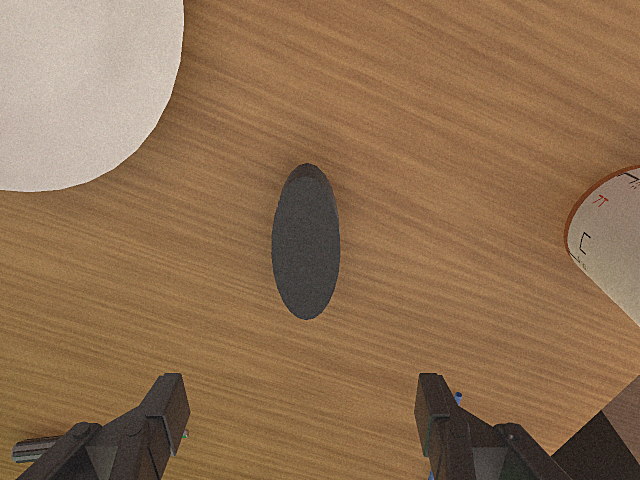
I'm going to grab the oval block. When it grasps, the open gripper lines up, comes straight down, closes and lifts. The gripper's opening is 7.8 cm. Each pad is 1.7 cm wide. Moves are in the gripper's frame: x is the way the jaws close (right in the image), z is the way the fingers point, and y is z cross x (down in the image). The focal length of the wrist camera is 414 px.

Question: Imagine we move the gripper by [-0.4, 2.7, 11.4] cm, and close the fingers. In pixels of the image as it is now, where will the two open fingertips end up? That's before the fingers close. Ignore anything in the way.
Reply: [243, 276] and [370, 275]

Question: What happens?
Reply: It's held firmly, and lifts cleanly.

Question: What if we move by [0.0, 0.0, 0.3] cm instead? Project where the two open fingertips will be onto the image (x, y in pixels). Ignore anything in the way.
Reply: [189, 385] and [414, 385]

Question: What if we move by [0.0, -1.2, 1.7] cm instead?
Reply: [195, 331] and [410, 331]
